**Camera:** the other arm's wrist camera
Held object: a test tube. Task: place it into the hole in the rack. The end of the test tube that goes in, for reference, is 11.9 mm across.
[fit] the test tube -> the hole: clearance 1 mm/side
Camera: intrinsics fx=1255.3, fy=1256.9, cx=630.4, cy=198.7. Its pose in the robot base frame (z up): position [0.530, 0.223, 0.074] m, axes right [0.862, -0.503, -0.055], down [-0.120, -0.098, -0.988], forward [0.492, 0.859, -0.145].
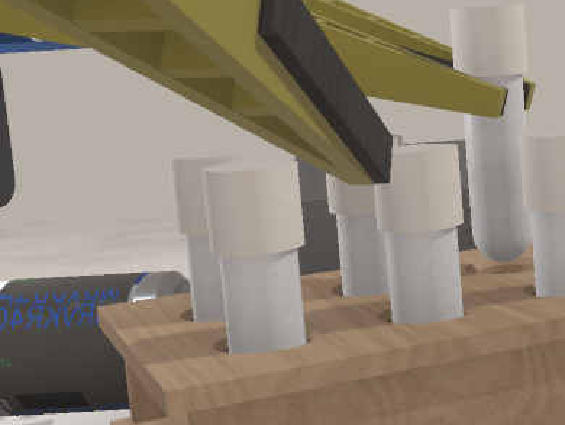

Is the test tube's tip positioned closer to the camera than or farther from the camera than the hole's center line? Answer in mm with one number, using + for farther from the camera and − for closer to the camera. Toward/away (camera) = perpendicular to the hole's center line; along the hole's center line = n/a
0

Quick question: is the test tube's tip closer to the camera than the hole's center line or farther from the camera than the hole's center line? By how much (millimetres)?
0 mm

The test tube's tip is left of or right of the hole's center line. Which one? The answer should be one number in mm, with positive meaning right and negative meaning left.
0

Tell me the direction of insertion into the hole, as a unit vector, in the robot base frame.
[0.00, 0.00, -1.00]

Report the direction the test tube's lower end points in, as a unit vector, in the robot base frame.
[0.00, 0.00, -1.00]

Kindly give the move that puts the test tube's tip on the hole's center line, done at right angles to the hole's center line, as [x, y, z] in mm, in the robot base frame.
[0.1, -0.1, 0.0]

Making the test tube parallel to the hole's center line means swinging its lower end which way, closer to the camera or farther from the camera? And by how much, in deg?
0.0 degrees

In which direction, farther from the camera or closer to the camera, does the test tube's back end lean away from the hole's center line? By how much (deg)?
0.0 degrees

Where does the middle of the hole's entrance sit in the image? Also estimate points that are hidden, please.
(506, 265)

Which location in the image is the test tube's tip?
(504, 260)

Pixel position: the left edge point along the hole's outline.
(470, 268)

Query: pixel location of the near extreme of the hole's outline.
(506, 272)

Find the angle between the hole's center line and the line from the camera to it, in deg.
79.0 degrees

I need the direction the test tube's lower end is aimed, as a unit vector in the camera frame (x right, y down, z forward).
[0.06, 0.99, 0.14]

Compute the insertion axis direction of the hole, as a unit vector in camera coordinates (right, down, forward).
[0.05, 0.99, 0.14]

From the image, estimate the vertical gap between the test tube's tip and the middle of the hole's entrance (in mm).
1 mm

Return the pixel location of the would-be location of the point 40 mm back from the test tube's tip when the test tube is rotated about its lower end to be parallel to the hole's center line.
(490, 58)

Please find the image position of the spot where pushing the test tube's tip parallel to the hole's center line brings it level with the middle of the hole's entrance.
(505, 265)
